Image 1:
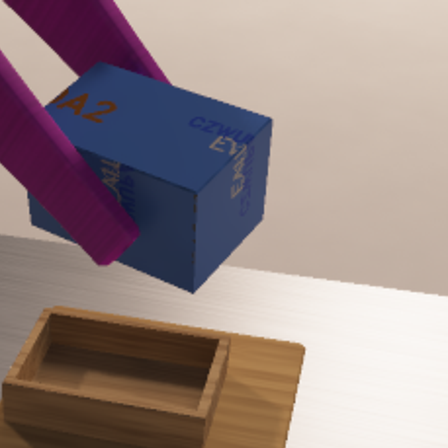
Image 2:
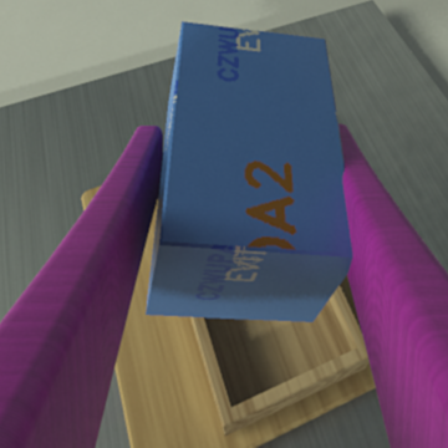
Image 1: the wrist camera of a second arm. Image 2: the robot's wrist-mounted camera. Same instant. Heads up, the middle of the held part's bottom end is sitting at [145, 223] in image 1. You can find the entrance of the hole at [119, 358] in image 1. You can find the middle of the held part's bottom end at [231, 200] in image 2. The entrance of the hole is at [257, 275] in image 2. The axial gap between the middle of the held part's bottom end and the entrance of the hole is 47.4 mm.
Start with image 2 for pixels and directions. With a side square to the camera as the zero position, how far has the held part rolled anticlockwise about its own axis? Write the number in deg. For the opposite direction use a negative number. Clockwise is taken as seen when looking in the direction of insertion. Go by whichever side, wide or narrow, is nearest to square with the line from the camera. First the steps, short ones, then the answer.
Across its bottom, its midline runs from [160, 195] to [300, 205]
Square to the camera, that would run from [165, 176] to [298, 224]
So it's rolled about 17° anticlockwise
=> 17

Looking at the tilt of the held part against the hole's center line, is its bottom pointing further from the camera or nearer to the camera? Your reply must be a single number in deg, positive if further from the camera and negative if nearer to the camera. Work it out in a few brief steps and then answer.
Bottom at [231, 200]
30 mm back along its center line: [253, 135]
If it were straight, that would be at [229, 140]
The difference has a component of 6.6 px further from the camera
At about 3.83 px/mm, that's 6.6 / 3.83 = 1.7 mm
Its rear end leans asin(1.7 / 30) = 3° that way, so its bottom points nearer to the camera
=> -3

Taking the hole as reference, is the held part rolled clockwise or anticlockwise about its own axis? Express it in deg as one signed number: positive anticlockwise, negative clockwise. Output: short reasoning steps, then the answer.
Across its bottom, its midline runs from [160, 195] to [300, 205]
Matched to the hole, that would run from [162, 219] to [294, 183]
So it's rolled about 21° clockwise
=> -21

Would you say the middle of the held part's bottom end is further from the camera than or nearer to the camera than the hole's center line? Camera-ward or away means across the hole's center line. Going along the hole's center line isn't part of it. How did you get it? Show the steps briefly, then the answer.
Image 2: bottom at [231, 200], hole at [257, 275]
Image 1: bottom at [145, 223], hole at [119, 358]
Let g be the gap along the axis, d the offset away from image 2's camera, and s the offset to the right in image 2
s ≈ -7.8 mm
In image 2 it looks 17.6 mm out along the axis: 0.33 g + 0.94 d + 0.05 s = 17.6
In image 1 it looks 41.3 mm out along the axis: 0.81 g - 0.33 d - 0.48 s = 41.3
Solving: g = 47.4 mm, d = 2.5 mm
=> Further

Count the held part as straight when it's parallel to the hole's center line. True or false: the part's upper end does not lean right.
false

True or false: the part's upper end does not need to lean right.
true

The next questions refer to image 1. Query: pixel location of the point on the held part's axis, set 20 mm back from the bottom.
[144, 168]

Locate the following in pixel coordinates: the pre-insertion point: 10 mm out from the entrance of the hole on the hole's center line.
[120, 333]

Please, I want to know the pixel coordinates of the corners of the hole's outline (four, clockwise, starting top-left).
[50, 313], [219, 339], [197, 410], [14, 378]

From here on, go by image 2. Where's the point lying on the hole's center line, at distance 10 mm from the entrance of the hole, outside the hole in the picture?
[258, 263]

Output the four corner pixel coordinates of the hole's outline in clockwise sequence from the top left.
[171, 212], [278, 173], [357, 347], [231, 407]

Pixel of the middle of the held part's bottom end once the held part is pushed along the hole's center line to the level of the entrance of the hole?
[233, 267]

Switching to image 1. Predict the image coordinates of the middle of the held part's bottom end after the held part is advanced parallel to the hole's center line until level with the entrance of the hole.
[139, 350]

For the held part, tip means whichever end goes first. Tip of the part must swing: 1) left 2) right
1

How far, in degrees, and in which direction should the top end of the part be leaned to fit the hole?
3° to the right
